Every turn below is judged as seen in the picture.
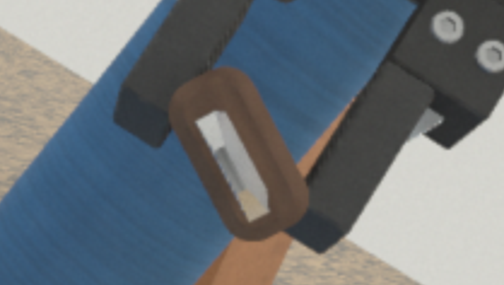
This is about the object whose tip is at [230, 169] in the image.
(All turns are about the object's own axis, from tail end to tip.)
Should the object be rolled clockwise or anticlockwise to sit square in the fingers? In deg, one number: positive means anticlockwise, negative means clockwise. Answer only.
29
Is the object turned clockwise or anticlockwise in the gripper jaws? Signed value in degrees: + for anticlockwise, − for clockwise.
-29
